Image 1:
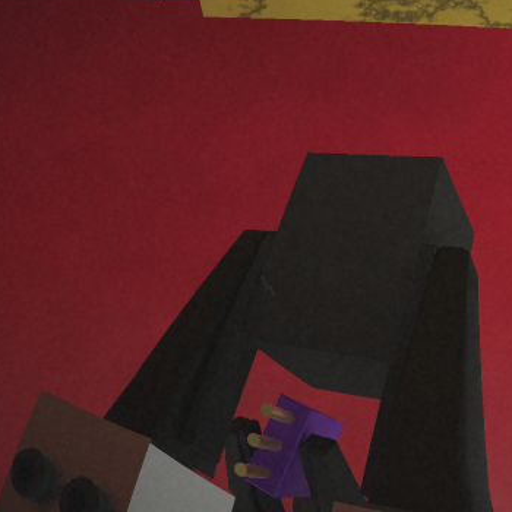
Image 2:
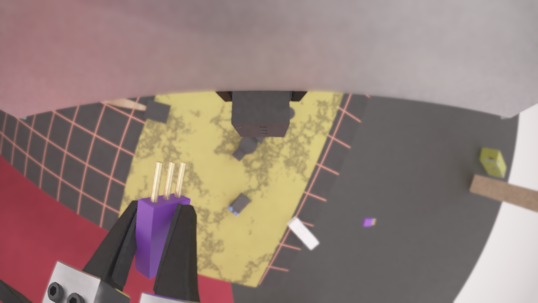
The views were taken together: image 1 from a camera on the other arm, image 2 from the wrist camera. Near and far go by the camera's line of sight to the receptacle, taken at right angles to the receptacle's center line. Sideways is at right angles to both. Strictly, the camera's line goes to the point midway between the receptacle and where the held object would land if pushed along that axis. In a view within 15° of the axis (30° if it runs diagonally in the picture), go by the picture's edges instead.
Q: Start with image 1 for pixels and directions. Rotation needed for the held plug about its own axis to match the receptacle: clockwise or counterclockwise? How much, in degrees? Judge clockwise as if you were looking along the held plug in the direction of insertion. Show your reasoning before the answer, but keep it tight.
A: Across its tip, its midline runs from (238, 475) to (269, 404)
Matched to the receptacle, that would run from (247, 479) to (260, 400)
So it's rolled about 15° counterclockwise
Answer: clockwise, 15 degrees
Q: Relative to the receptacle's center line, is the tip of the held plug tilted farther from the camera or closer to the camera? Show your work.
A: Tip at (253, 439)
20 mm back along its center line: (294, 449)
If it were straight, that would be at (316, 467)
The difference has a component of 26.7 px farther from the camera
At about 5.23 px/mm, that's 26.7 / 5.23 = 5.1 mm
Its back end leans asin(5.1 / 20) = 15° that way, so its tip points closer to the camera
Answer: closer
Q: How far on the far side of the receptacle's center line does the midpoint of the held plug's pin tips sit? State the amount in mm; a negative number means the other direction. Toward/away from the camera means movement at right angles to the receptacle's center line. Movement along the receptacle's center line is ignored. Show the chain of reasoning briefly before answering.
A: Image 1: tip at (253, 439), receptacle at (397, 318)
Image 2: tip at (172, 162), receptacle at (263, 130)
Let g be the gap along the axis, d the offset away from image 1's camera, and s the offset downward in image 1
s ≈ 25.3 mm
In image 1 it looks 0.0 mm out along the axis: 0.51 g - 0.81 d + 0.27 s = 0.0
In image 2 it looks 8.4 mm out along the axis: 0.98 g + 0.08 d - 0.18 s = 8.4
Solving: g = 11.9 mm, d = 15.9 mm
Answer: 15.9
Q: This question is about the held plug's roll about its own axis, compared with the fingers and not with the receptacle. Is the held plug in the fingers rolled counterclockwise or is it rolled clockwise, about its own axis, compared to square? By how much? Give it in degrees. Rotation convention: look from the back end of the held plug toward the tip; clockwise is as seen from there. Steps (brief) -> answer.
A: Across its tip, its midline runs from (238, 475) to (269, 404)
Square in the fingers, that would run from (248, 479) to (259, 400)
So it's rolled about 16° counterclockwise
Answer: counterclockwise, 16 degrees
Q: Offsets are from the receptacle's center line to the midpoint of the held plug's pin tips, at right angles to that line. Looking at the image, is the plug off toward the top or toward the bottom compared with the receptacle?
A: It's off toward the bottom of the image.
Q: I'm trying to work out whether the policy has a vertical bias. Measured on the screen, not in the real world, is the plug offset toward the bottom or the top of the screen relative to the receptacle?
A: Bottom
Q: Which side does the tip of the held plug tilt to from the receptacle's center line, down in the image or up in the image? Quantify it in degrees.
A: down, 1 degree
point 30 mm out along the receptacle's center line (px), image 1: (460, 389)
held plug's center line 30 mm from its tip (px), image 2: (160, 256)
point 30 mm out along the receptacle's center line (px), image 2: (263, 219)
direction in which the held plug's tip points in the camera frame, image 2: [0.23, -0.97, -0.01]
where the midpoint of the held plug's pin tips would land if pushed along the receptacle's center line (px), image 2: (175, 119)
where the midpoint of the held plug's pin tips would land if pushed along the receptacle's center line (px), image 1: (205, 415)
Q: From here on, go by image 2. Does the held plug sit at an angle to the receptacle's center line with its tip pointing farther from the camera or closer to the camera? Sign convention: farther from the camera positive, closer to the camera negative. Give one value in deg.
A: -10
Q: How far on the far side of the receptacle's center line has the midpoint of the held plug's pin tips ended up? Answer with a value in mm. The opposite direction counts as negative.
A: -11.8
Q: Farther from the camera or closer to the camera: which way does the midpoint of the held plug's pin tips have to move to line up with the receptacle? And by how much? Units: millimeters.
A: farther, 11.8 mm
